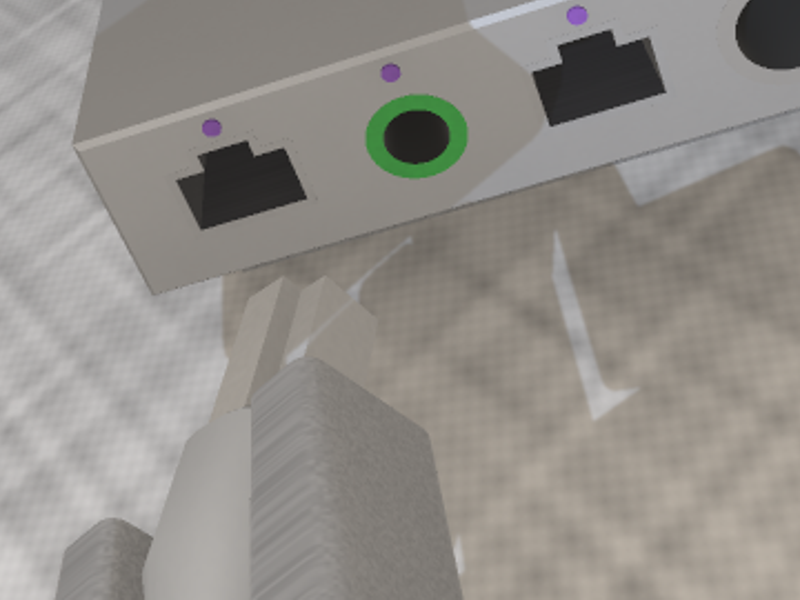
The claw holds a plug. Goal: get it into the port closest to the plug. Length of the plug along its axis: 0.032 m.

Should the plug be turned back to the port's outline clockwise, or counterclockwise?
clockwise

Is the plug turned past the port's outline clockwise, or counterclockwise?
counterclockwise

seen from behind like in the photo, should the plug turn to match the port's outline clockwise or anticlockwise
clockwise

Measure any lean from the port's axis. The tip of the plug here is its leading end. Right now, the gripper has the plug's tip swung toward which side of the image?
Right

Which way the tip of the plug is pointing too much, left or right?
It points too much to the right.

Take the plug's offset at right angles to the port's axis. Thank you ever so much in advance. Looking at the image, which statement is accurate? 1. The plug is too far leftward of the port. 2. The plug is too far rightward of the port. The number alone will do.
2

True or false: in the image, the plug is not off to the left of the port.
True

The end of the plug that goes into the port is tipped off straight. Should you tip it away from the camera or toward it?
away

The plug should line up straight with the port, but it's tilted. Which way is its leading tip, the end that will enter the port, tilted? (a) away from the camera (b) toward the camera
b
